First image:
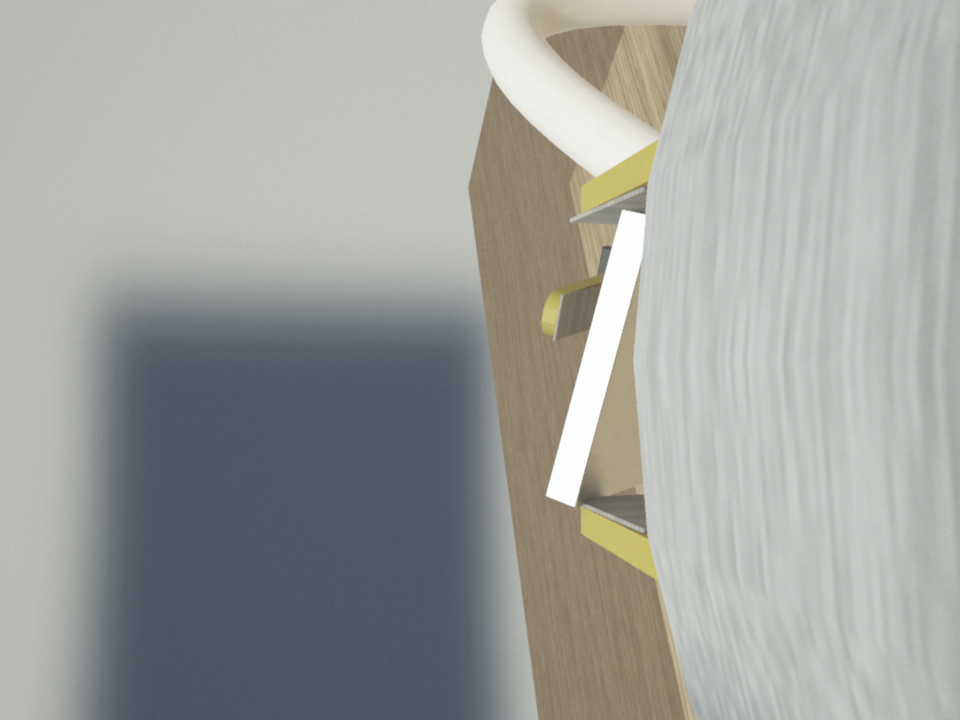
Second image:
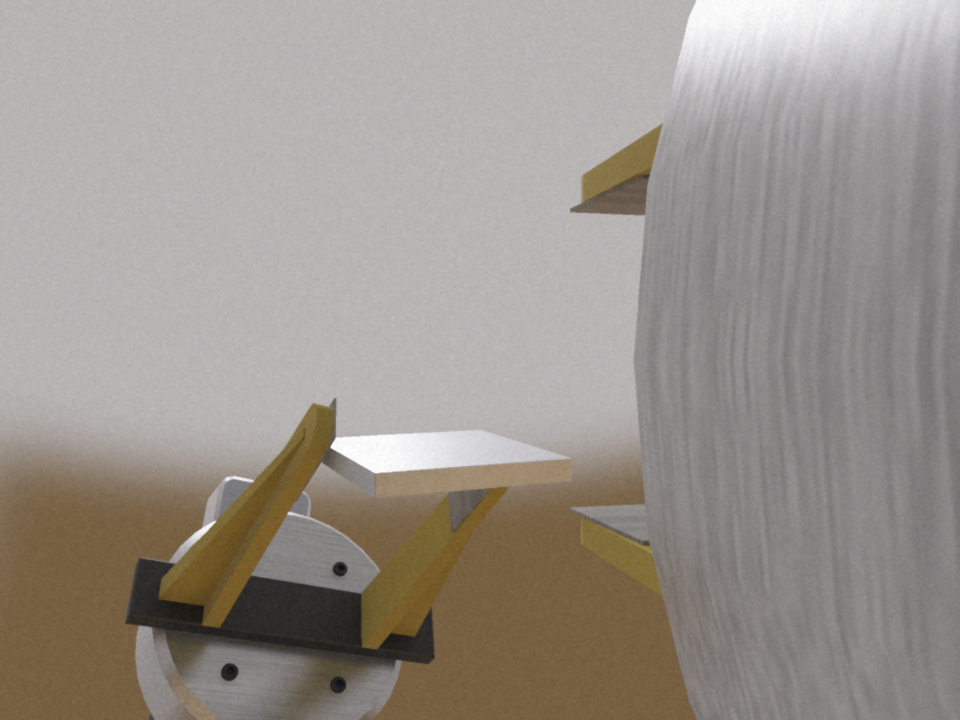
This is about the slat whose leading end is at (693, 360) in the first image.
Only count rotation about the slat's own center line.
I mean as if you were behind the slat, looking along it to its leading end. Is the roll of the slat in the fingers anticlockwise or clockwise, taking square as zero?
Clockwise
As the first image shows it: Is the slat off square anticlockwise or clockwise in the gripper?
Clockwise
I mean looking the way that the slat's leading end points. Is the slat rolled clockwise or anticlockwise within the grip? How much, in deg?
16° clockwise
